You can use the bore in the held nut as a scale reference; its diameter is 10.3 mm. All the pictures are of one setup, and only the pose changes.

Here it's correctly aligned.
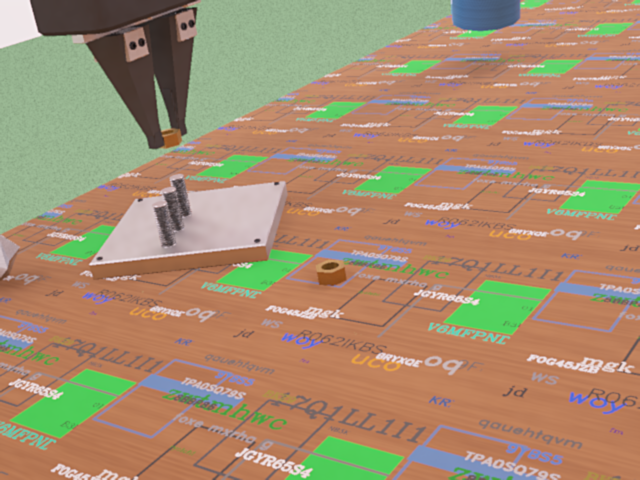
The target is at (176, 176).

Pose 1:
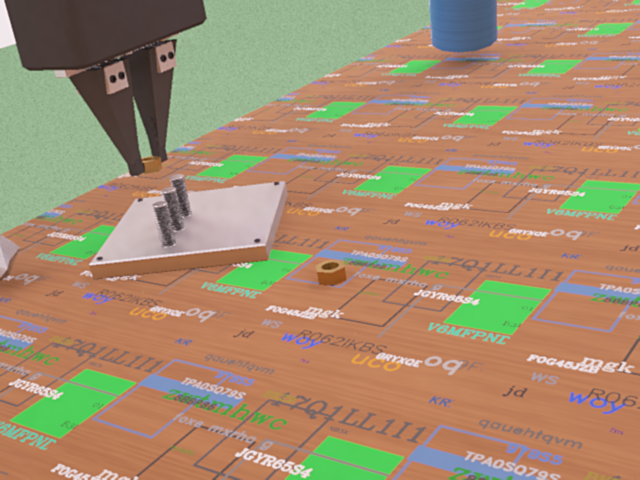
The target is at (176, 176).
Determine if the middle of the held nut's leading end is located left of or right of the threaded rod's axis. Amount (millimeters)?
16.9 mm left
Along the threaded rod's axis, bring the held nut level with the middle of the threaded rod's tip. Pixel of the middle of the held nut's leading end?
(149, 172)

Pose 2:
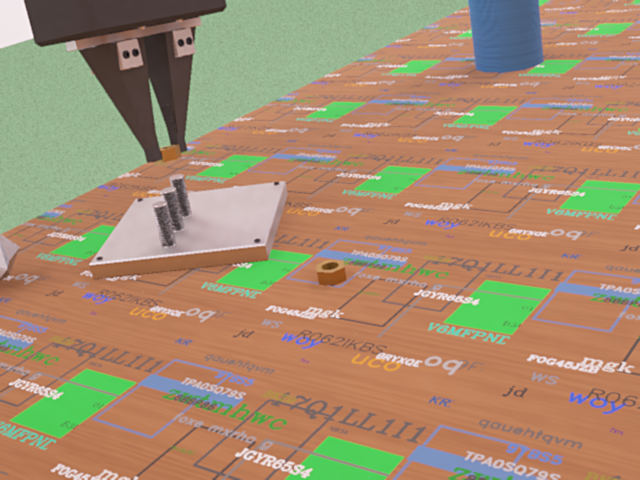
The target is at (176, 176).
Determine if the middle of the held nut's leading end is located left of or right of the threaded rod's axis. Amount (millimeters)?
2.9 mm left
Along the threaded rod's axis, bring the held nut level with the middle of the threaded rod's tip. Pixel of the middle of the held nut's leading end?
(172, 177)

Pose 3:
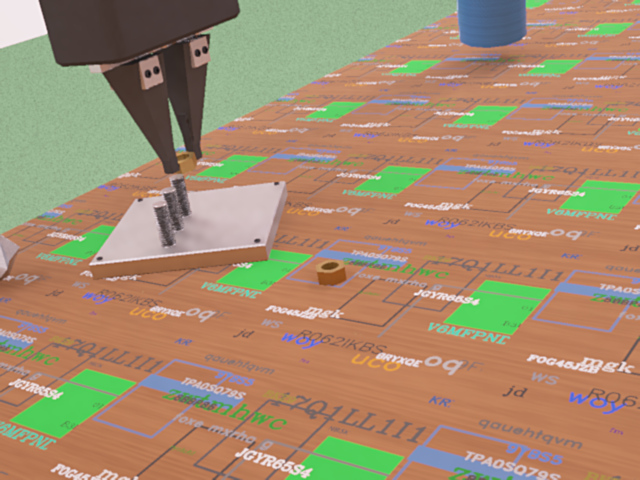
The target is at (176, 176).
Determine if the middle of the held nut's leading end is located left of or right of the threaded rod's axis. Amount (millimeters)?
7.0 mm right
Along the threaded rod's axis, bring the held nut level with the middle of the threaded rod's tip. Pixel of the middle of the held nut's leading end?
(186, 172)
